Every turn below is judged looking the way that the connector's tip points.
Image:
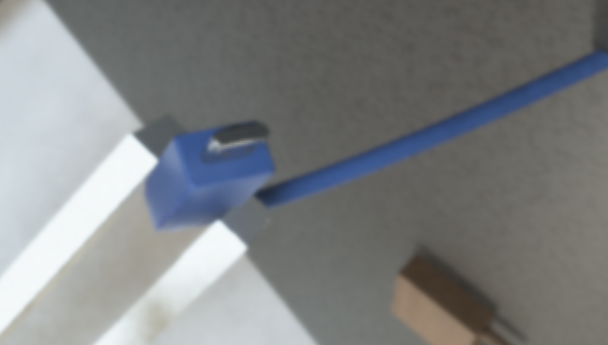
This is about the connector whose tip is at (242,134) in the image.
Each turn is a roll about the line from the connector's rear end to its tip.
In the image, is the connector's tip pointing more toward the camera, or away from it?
Toward

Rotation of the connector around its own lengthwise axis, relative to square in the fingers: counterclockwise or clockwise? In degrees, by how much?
Counterclockwise, 31°

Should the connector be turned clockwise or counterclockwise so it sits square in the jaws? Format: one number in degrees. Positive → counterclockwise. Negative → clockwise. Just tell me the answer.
-31
